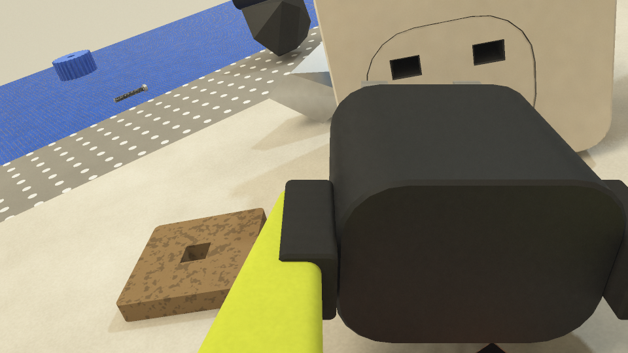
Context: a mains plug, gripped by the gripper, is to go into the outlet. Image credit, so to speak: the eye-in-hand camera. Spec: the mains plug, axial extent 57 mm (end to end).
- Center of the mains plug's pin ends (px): (415, 123)
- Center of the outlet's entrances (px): (450, 92)
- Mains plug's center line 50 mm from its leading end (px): (464, 246)
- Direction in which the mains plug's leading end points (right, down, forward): [0.00, -0.50, 0.87]
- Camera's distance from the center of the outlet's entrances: 15.3 cm
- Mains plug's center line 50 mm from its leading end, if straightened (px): (429, 248)
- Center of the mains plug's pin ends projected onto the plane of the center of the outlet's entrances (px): (411, 94)

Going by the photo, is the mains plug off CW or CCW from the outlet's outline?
It's off 13° CW.

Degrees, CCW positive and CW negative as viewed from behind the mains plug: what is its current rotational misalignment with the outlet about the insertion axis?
-13°

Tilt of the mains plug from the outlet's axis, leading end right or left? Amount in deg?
Left, 7°
